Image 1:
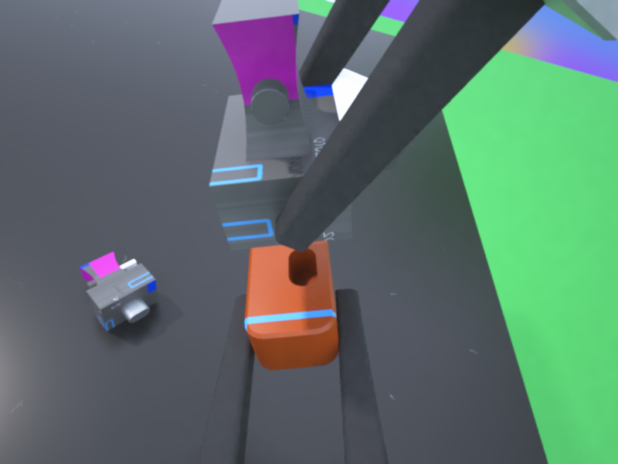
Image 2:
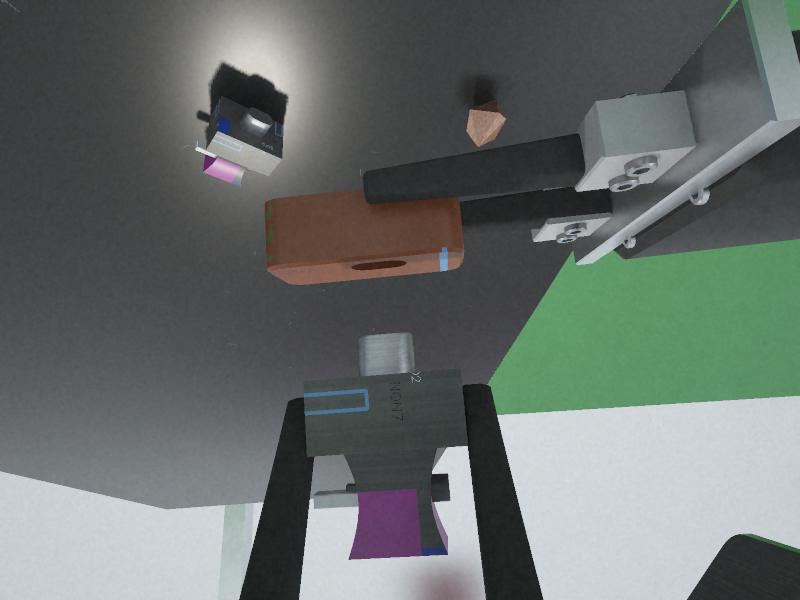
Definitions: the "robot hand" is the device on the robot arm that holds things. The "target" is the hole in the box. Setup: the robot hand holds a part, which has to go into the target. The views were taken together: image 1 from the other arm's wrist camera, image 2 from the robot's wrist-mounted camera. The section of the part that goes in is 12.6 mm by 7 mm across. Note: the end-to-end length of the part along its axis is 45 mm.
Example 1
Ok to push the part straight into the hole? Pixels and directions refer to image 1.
Yes. It's lined up and straight, so slide it straight in.
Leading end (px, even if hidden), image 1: (294, 220)
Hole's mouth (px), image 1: (302, 266)
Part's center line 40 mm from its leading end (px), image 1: (264, 33)
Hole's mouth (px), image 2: (378, 265)
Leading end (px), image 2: (384, 335)
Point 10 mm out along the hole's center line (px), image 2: (382, 308)
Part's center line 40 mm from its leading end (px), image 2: (398, 523)
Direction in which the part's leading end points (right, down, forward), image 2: [-0.08, -0.98, 0.16]
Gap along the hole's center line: 16 mm
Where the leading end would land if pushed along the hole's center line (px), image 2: (378, 265)
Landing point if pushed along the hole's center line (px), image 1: (302, 266)
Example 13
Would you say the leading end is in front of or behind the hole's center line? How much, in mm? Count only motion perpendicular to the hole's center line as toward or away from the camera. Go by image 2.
0 mm
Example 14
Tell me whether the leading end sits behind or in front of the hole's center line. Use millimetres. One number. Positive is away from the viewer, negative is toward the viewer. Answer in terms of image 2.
0
